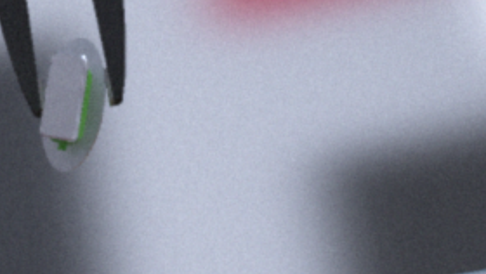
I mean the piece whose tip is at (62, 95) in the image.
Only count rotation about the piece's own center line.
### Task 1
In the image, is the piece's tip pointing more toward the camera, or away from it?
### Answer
toward
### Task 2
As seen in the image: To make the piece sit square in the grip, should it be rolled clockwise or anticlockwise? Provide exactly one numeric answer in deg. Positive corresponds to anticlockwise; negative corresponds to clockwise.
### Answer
19
